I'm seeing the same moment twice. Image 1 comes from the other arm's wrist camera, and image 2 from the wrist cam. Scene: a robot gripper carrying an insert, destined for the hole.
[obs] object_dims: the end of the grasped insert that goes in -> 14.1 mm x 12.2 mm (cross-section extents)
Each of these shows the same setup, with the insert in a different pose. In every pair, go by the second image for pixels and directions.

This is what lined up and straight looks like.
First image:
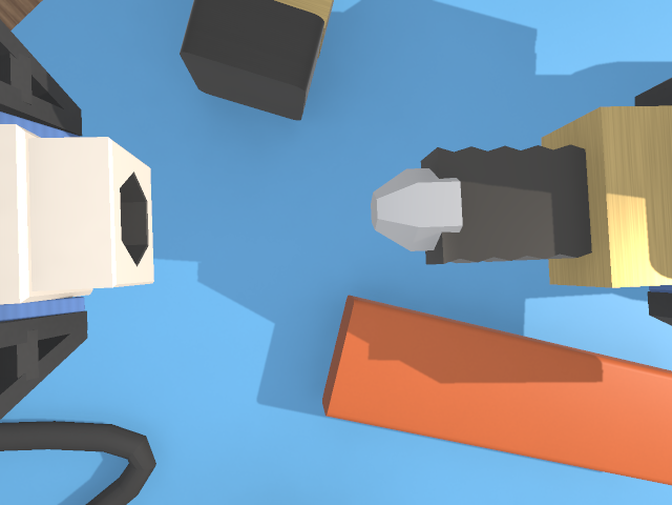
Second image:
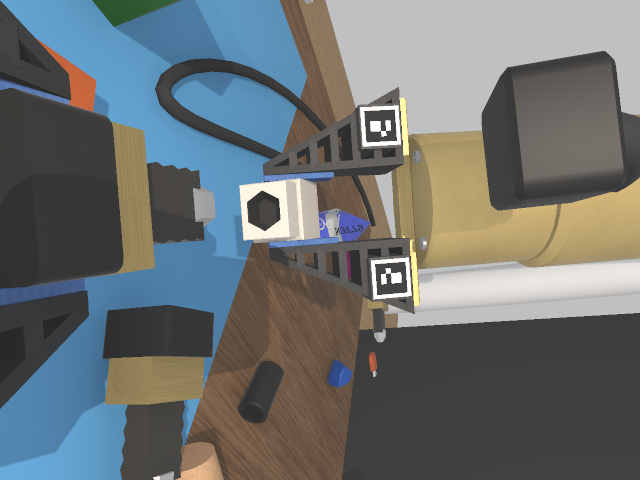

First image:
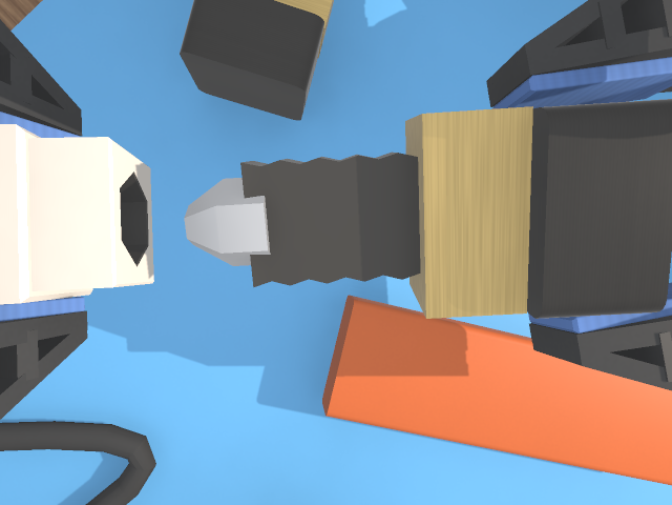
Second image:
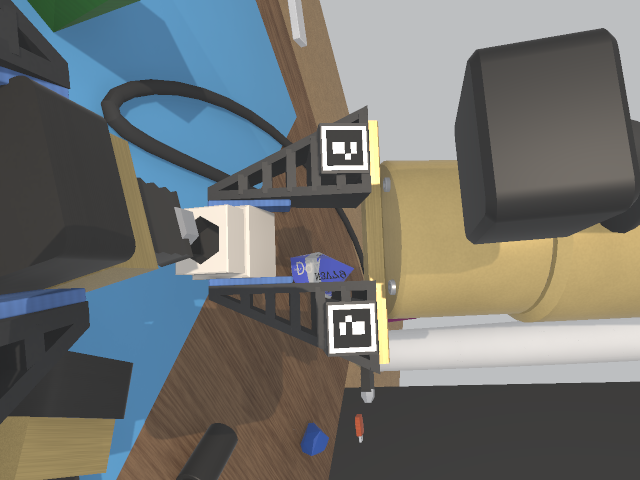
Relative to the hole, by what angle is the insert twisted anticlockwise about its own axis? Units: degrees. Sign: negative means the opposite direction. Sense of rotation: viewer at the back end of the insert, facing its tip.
14.4
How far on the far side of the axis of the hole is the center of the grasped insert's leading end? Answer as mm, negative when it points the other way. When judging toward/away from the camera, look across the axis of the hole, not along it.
-1
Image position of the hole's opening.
[200, 240]
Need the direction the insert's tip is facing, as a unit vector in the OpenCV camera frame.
[0.19, 0.08, 0.98]

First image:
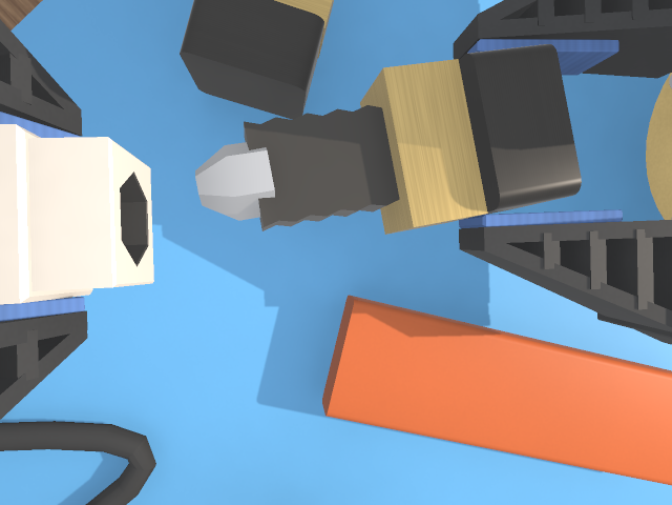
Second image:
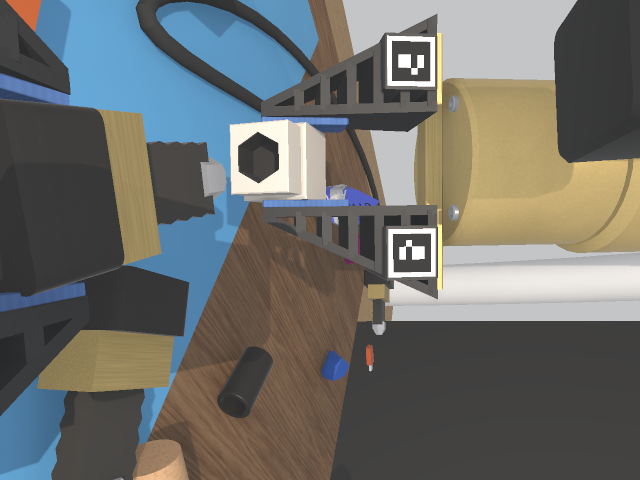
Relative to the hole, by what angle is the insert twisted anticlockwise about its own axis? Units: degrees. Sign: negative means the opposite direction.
0.7
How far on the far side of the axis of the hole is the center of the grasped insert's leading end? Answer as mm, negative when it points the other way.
7
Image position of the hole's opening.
[258, 157]
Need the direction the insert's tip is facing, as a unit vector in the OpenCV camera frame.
[0.38, -0.19, 0.91]

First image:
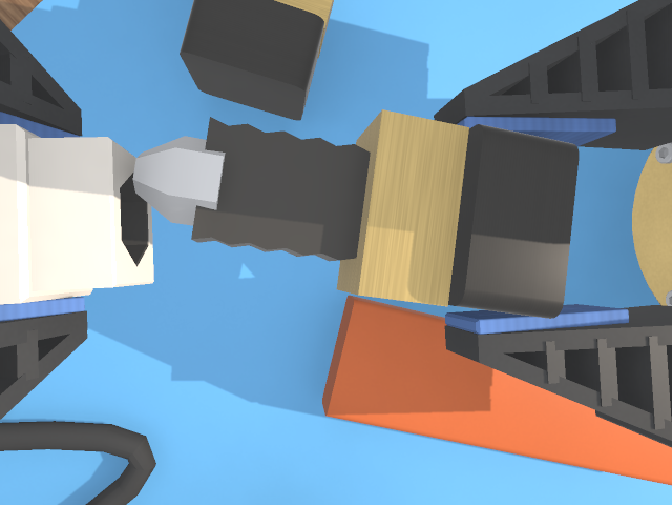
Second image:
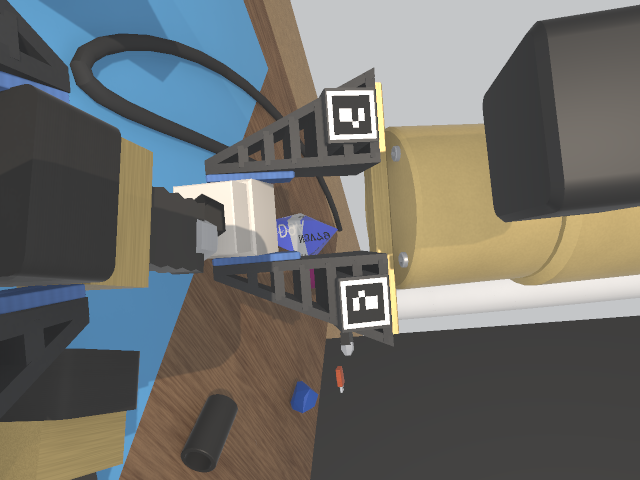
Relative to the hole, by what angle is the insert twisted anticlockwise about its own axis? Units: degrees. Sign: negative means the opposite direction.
0.0
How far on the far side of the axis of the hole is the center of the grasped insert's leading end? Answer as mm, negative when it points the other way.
-2
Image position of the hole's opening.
[203, 219]
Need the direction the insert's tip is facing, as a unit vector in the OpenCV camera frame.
[0.32, 0.14, 0.94]

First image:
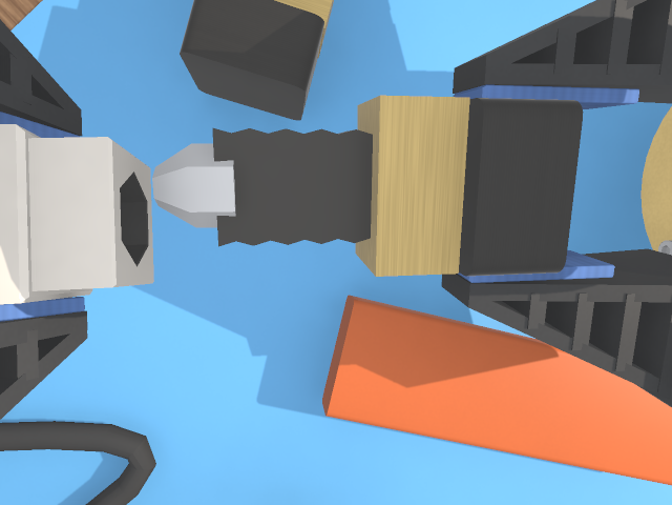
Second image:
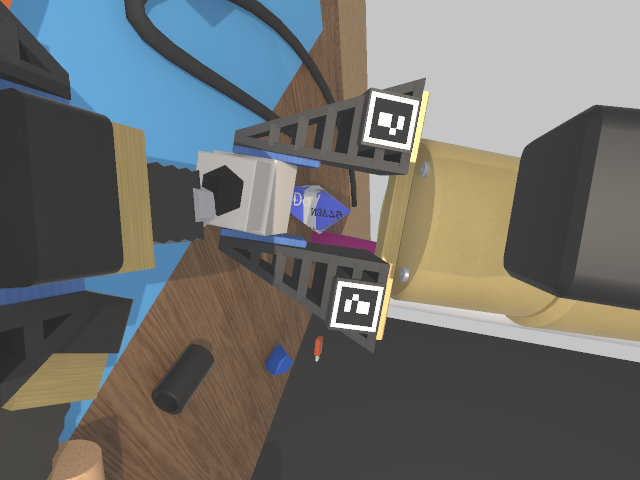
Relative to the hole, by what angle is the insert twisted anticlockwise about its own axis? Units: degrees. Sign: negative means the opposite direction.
14.8
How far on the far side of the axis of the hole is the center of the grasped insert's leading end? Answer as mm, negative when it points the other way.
3
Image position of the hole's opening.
[221, 190]
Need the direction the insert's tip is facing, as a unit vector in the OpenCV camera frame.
[0.31, -0.04, 0.95]
